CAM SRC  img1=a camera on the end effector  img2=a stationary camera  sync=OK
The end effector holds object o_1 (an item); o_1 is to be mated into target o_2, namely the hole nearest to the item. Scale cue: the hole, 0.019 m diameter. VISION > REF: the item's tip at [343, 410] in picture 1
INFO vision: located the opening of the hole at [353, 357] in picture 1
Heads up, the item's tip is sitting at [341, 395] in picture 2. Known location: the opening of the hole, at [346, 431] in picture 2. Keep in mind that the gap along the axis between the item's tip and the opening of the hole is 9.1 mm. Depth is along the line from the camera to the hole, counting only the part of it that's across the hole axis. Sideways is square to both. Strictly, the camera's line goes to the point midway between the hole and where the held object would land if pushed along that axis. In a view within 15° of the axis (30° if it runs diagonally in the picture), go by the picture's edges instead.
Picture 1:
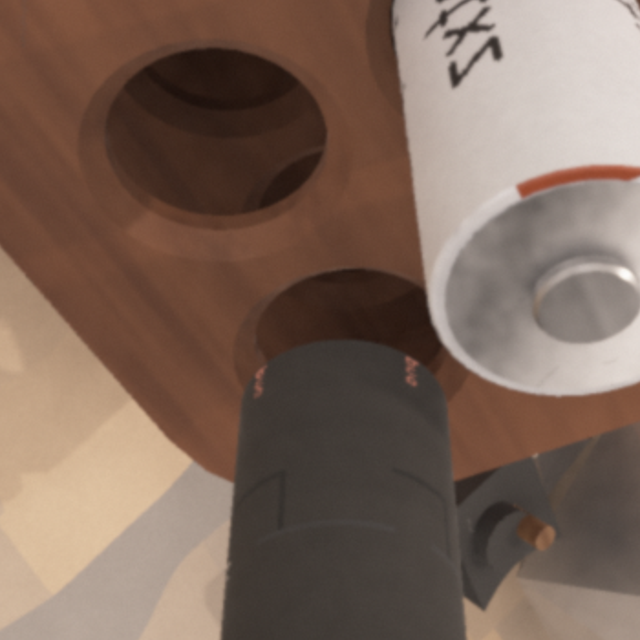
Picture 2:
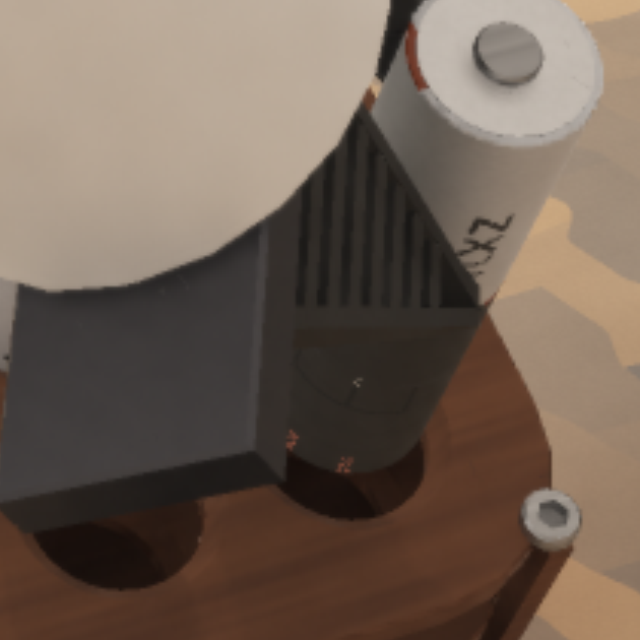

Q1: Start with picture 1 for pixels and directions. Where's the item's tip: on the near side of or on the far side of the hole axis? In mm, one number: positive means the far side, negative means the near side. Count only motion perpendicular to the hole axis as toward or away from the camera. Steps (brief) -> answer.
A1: Picture 1: leading end at [343, 410], hole at [353, 357]
Picture 2: leading end at [341, 395], hole at [346, 431]
Let g be the gap along the axis, d the offset away from picture 1's camera, and s the offset to the right in picture 1
s ≈ -1.1 mm
In picture 1 it looks 4.6 mm out along the axis: 0.71 g + 0.7 d = 4.6
In picture 2 it looks -2.0 mm across the axis (right is positive): 0.92 d - 0.39 s = -2.0
Solving: g = 9.1 mm, d = -2.6 mm
Final answer: -2.6
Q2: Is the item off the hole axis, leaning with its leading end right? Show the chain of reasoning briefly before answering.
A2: Leading end at [343, 410]
20 mm back along its center line: [343, 605]
If it were straight, that would be at [352, 605]
The difference has a component of 9.4 px left
At about 13.1 px/mm, that's 9.4 / 13.1 = 0.7 mm
Its back end leans asin(0.7 / 20) = 2° that way, so its leading end points right
Final answer: Yes
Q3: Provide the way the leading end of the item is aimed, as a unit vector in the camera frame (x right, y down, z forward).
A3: [0.04, -0.63, 0.78]
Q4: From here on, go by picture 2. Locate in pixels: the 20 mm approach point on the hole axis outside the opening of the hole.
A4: [391, 335]
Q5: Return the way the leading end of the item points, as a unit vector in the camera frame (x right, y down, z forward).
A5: [-0.18, 0.55, 0.81]
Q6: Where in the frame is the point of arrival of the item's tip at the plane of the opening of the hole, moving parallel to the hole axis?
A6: [322, 438]
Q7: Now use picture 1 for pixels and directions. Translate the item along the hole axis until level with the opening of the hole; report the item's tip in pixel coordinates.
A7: [340, 338]
